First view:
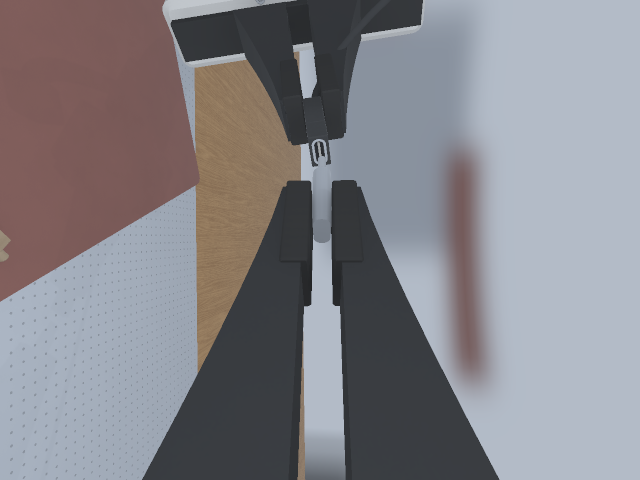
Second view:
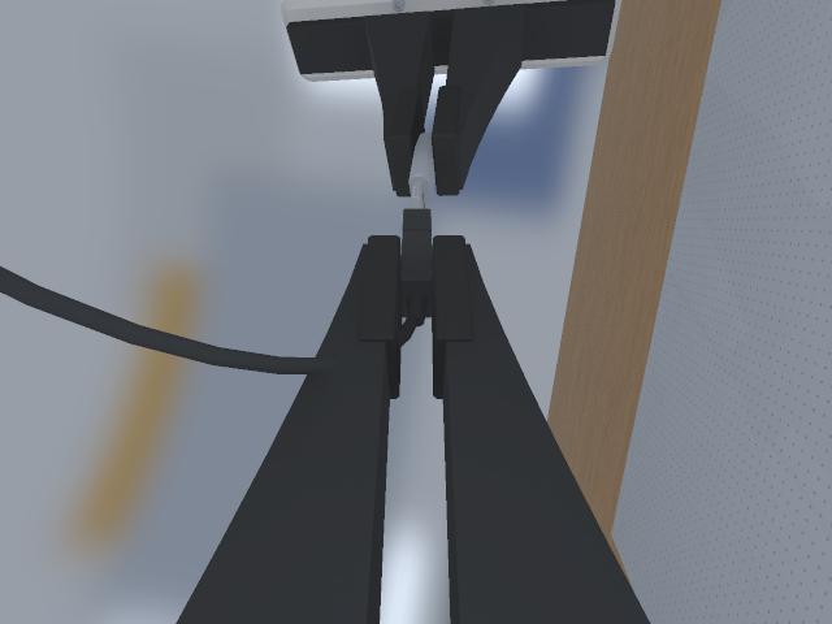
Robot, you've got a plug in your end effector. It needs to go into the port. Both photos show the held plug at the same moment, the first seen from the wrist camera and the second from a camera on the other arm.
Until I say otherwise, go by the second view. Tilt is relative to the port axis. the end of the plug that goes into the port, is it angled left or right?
left
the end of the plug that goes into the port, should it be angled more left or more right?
right
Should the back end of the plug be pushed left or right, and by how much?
Left, 6°
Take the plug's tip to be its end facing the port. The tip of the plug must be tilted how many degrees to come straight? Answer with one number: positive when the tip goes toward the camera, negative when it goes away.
+3°
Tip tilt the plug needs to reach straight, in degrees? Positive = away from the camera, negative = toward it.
-3°
